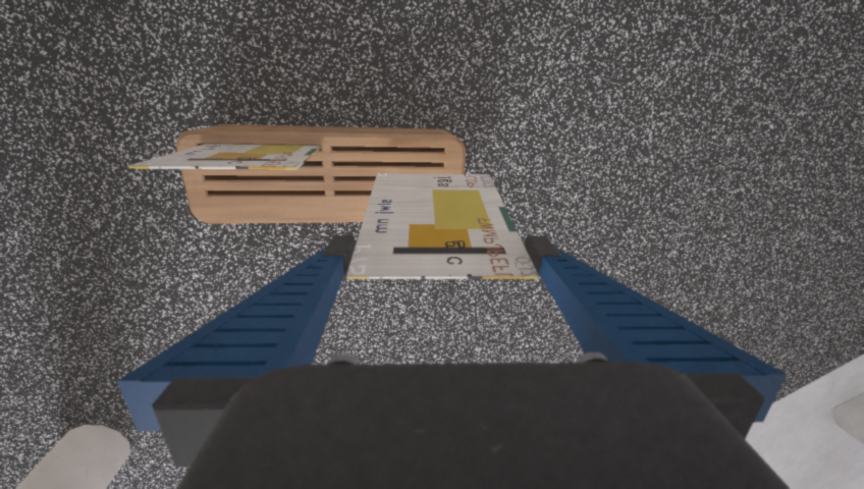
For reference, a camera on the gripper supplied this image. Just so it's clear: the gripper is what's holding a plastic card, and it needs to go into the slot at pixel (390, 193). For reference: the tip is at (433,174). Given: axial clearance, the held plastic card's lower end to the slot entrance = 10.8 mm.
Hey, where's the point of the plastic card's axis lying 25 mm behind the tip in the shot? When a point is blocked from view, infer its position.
(435,194)

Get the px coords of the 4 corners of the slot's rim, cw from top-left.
(334,190), (443,190), (443,195), (334,195)

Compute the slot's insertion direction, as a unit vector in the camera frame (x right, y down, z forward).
[-0.12, -0.38, 0.92]

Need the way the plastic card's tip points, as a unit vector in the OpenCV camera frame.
[-0.03, -0.50, 0.86]

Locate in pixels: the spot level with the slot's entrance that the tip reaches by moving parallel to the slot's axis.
(430,170)

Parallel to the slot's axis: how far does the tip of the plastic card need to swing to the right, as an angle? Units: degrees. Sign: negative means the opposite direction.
-5

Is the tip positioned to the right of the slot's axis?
Yes

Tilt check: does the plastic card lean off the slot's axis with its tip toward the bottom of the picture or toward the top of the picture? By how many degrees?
Up, 8°

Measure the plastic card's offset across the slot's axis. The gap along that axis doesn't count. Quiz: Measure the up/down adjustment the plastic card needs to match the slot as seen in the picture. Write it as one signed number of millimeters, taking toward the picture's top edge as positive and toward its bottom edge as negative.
-11 mm
